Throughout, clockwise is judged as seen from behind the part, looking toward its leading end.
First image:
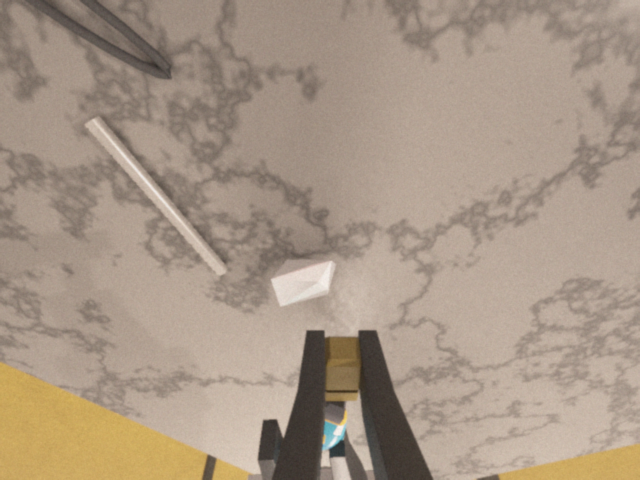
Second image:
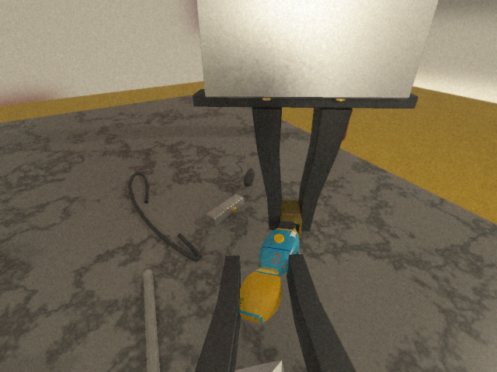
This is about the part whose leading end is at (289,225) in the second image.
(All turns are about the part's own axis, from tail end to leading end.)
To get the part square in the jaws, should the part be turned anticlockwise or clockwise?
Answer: clockwise
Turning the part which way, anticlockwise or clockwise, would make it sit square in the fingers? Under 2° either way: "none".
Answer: clockwise
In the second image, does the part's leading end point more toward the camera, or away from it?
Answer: away
